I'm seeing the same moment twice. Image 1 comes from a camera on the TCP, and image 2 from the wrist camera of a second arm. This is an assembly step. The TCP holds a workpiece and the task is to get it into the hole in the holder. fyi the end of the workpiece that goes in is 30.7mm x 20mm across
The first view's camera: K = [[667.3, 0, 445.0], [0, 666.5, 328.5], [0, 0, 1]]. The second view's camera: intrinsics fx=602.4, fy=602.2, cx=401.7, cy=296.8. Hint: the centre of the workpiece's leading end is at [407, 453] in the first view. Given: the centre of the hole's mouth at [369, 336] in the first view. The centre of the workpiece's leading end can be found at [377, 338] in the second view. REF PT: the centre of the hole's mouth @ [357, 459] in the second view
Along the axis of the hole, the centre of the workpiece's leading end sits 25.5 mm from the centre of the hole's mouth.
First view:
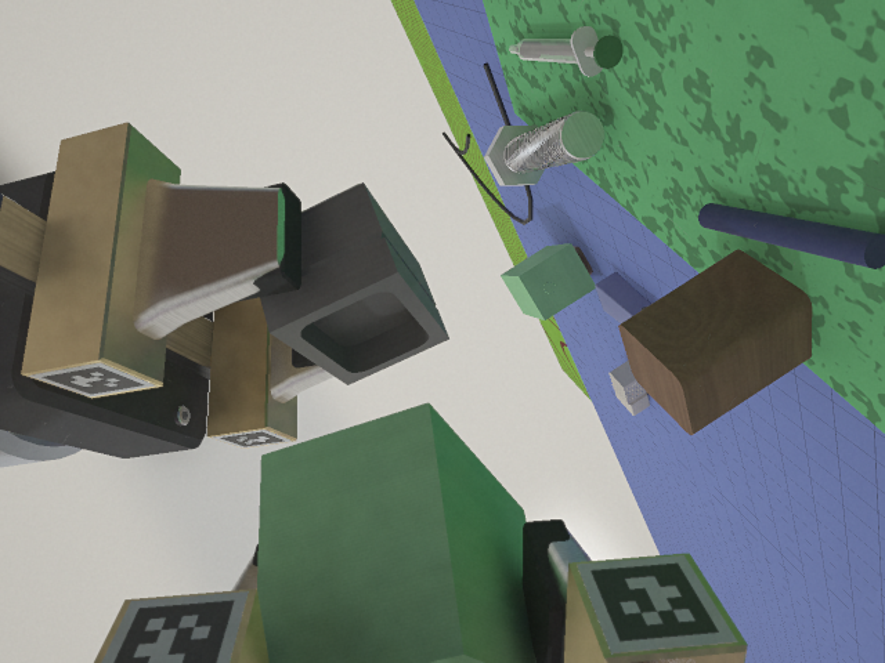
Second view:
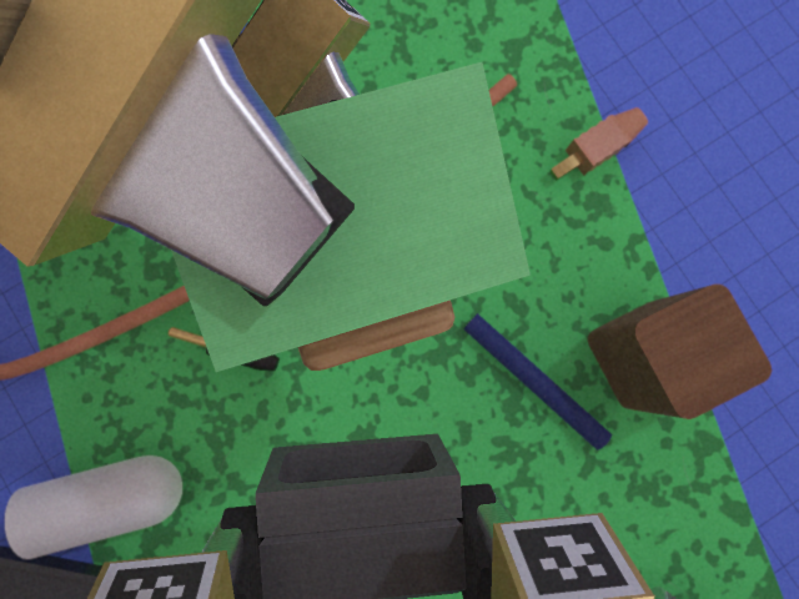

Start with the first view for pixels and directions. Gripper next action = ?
Swing the workpiece's back end 11° right and 11° to the far side, pivoting on its leading end. Roll it 3° clockwise, as seen from its back end. Move the workpiece 5.9 mm to the near side. Then push it straight in.

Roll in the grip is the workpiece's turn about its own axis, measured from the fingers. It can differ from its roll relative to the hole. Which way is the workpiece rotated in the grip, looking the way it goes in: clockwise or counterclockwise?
counterclockwise

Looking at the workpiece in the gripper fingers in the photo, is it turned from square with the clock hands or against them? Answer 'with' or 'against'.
against
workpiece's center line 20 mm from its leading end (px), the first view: [418, 548]
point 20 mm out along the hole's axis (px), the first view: [398, 419]
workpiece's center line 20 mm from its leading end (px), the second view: [350, 244]
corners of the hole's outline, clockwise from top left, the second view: [286, 450], [425, 438], [440, 470], [275, 485]
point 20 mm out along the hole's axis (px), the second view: [351, 365]
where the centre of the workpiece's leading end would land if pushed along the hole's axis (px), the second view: [385, 460]
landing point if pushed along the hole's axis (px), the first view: [371, 348]

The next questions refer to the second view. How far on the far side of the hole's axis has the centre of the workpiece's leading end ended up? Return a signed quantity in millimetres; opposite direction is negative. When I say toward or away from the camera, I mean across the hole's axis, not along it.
-1.6

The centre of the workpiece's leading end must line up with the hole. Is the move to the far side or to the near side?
far side
